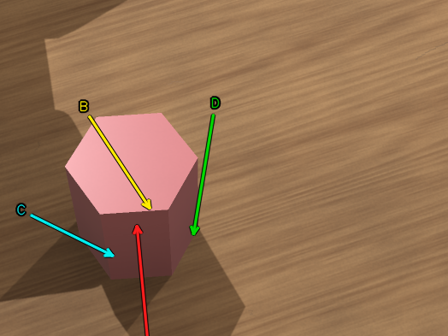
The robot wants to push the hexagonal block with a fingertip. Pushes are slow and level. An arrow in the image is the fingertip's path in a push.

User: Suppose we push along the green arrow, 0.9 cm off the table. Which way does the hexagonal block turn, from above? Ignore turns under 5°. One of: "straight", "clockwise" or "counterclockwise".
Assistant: clockwise

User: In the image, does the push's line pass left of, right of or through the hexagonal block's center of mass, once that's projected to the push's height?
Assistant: Right of it

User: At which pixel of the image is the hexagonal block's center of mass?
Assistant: (135, 198)

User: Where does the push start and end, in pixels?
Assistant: From (213, 115) to (193, 233)
